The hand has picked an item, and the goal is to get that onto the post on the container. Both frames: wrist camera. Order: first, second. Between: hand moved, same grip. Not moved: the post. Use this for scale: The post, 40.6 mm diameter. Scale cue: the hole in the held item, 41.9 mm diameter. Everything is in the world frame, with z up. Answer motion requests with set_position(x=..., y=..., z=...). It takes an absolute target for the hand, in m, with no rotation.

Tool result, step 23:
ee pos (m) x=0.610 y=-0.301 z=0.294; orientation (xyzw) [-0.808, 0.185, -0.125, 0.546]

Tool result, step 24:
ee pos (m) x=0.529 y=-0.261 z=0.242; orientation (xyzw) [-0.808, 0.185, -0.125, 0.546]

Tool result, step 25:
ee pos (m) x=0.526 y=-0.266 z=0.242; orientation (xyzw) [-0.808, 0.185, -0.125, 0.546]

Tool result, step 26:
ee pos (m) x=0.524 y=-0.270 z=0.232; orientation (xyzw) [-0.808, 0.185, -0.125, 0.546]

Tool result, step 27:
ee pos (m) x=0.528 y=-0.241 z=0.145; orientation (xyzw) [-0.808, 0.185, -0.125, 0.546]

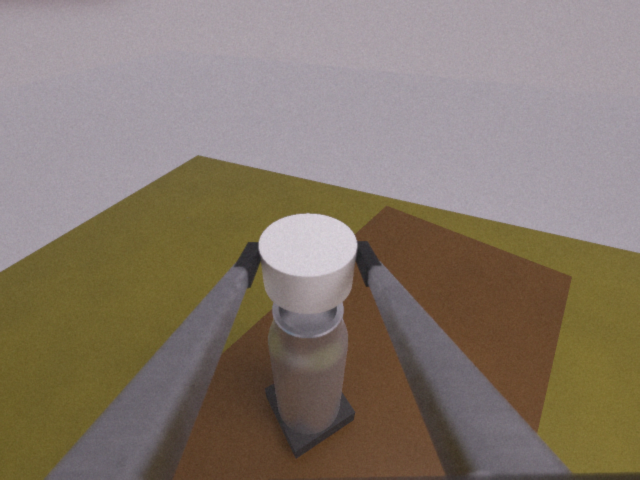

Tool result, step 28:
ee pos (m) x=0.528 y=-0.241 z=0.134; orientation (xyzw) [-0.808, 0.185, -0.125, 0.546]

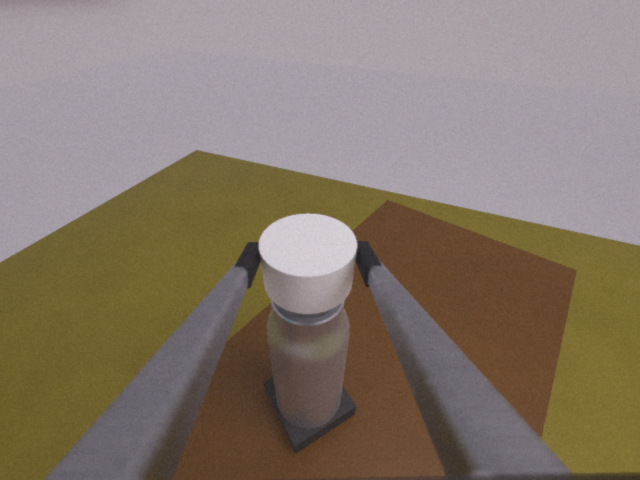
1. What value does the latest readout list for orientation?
[-0.808, 0.185, -0.125, 0.546]
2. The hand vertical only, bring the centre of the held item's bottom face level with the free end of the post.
set_position(x=0.528, y=-0.241, z=0.123)
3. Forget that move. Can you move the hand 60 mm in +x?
set_position(x=0.588, y=-0.241, z=0.134)
